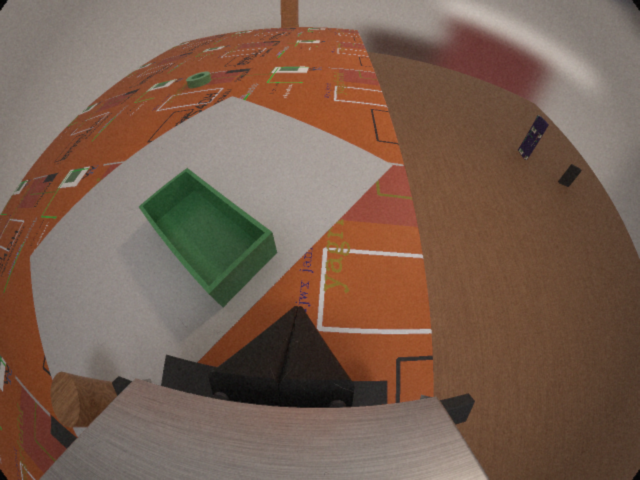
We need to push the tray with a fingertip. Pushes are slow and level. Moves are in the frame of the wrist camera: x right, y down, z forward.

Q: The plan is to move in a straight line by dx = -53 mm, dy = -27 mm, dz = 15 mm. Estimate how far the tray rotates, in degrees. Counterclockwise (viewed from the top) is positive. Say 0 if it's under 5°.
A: 0
